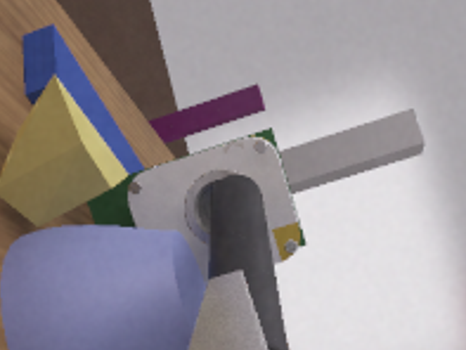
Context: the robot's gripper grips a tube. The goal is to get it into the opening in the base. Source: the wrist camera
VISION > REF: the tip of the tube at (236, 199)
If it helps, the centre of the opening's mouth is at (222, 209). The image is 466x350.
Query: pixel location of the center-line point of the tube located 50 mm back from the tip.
(240, 252)
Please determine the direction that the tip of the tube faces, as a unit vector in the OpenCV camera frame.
[0.00, -0.48, 0.88]
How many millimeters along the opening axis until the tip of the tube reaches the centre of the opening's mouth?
Can't tell exactly from nearly end-on: probably 0 to 26 mm. A side view would settle it.
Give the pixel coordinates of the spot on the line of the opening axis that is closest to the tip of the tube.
(222, 210)
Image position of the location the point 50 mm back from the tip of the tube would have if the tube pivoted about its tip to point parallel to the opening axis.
(226, 215)
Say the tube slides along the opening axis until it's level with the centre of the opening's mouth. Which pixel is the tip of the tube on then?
(236, 198)
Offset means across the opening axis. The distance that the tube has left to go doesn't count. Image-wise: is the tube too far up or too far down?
Too far up
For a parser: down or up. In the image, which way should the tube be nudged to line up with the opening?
down
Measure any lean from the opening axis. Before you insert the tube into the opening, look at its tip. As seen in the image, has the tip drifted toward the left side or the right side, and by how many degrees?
The left side, 5 degrees
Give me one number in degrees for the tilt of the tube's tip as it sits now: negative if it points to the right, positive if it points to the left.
+5°
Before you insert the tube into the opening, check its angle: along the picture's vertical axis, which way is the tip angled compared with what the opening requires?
Up
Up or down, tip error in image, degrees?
Up 15°
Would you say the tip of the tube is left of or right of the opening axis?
Right
